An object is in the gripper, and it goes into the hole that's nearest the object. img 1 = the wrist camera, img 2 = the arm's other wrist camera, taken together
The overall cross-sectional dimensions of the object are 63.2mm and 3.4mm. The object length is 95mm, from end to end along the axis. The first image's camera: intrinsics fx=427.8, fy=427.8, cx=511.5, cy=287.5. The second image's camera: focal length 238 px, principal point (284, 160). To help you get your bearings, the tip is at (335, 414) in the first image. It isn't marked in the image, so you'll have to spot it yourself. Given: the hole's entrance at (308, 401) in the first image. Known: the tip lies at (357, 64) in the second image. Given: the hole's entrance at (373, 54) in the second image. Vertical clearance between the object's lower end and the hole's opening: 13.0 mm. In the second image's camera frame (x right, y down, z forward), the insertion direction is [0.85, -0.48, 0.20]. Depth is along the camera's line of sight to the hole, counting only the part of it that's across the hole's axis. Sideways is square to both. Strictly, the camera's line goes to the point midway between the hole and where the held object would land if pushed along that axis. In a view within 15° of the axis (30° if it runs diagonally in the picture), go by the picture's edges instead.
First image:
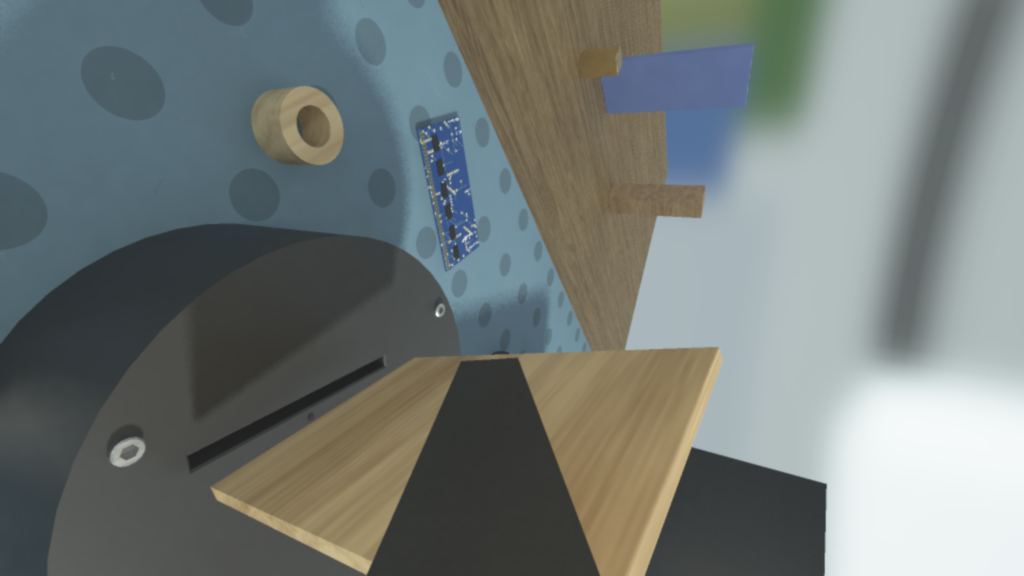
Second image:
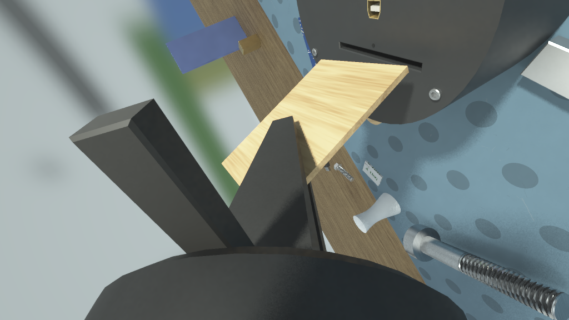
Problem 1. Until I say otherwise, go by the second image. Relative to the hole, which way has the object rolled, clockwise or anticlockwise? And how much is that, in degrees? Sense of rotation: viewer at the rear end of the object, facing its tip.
anticlockwise, 6 deg

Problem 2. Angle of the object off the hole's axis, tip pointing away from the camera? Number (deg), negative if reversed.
-1

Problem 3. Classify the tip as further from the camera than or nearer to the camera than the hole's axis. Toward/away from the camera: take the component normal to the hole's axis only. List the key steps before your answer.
The second image: tip at (357, 64), hole at (373, 54)
The first image: tip at (335, 414), hole at (308, 401)
Let g be the gap along the axis, d the offset away from the second image's camera, and s the offset downward in the second image
s ≈ 1.0 mm
In the second image it looks 9.3 mm out along the axis: 0.77 g + 0.63 d = 9.3
In the first image it looks 0.9 mm across the axis (down is positive): -0.95 d - 0.31 s = 0.9
Solving: g = 13.1 mm, d = -1.3 mm
Answer: nearer

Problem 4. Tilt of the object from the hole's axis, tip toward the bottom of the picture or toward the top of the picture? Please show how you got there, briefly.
Tip at (357, 64)
50 mm back along its center line: (299, 127)
If it were straight, that would be at (283, 102)
The difference has a component of 29.7 px toward the bottom of the picture
At about 1.87 px/mm, that's 29.7 / 1.87 = 15.9 mm
Its rear end leans asin(15.9 / 50) = 19° that way, so its tip points toward the top of the picture
Answer: up
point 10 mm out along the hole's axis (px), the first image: (332, 409)
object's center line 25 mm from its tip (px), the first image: (389, 420)
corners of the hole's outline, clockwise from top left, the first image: (189, 456), (384, 356), (385, 366), (192, 470)
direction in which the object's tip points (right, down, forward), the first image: [-0.78, 0.12, 0.61]
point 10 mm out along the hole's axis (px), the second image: (360, 61)
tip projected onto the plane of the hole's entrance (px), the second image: (375, 55)
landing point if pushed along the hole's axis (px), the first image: (304, 403)
